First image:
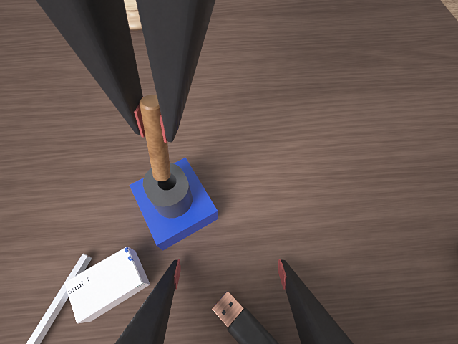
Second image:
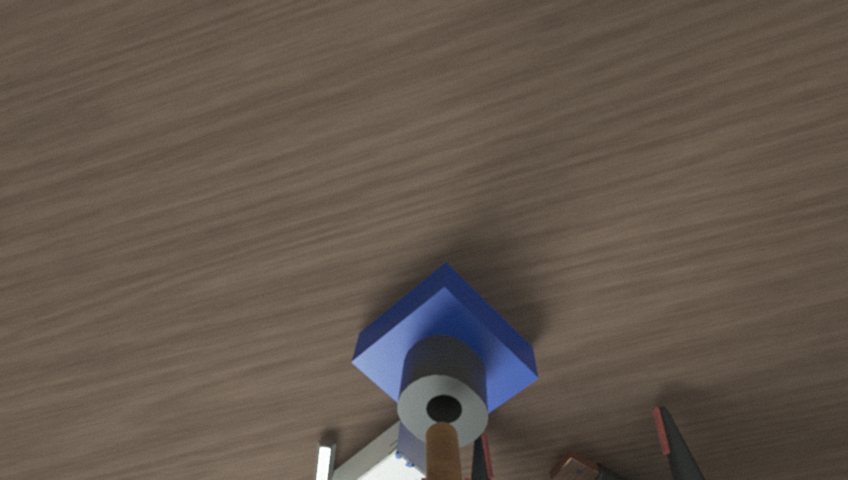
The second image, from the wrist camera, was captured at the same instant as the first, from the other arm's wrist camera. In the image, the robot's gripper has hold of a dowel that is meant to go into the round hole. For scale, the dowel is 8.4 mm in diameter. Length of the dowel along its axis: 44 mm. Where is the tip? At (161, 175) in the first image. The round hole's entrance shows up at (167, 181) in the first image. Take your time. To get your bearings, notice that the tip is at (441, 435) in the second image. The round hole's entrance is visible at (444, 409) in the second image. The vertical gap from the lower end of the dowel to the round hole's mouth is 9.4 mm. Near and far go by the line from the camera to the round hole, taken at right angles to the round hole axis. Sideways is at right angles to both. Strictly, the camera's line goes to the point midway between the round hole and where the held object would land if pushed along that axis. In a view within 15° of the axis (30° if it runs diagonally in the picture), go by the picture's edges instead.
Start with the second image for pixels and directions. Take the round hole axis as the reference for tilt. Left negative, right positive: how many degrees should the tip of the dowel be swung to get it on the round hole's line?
3°
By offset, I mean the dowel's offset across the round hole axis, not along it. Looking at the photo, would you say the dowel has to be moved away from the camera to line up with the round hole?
No
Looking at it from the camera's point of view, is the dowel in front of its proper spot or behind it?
behind
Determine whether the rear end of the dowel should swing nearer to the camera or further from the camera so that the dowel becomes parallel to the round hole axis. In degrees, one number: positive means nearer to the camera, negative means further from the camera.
-12
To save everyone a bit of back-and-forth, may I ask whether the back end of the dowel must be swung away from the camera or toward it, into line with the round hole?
Away
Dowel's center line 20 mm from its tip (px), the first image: (158, 147)
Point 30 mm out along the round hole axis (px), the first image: (153, 151)
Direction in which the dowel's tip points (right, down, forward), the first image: [-0.10, 0.62, 0.78]
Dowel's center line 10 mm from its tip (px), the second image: (442, 456)
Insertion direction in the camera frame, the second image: [0.06, -0.41, 0.91]
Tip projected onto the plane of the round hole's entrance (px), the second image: (442, 412)
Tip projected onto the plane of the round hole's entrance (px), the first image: (165, 183)
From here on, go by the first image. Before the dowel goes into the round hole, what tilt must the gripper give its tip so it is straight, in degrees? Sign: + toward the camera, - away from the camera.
-7°
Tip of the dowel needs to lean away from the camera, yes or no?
Yes
